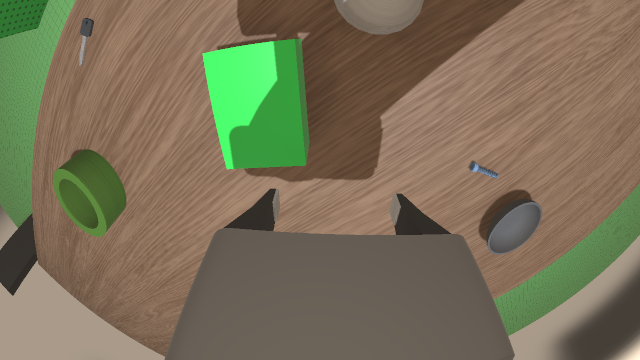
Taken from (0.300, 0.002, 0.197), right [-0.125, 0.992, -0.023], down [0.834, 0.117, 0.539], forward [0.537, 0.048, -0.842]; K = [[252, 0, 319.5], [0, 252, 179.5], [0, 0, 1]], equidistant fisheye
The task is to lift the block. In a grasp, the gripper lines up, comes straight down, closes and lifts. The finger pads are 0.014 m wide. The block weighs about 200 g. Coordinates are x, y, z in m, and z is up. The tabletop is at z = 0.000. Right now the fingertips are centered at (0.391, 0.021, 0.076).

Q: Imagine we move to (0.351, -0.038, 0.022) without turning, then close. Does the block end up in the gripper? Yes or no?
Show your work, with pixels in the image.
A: Open fingertips: (217, 102) and (308, 101)
Their height above the table: 0.022 m
Way in: clear.
The fingers overlap it by 0.020 m from their tips.
Width at the pads: 0.061 m
Once gripped, the pads press on it about 5° from head-on.
Weight: about 200 g
Center of mass: (262, 102), 0.001 m horizontally from the middle of where it's gripped
The pads can hold that.
Answer: Yes
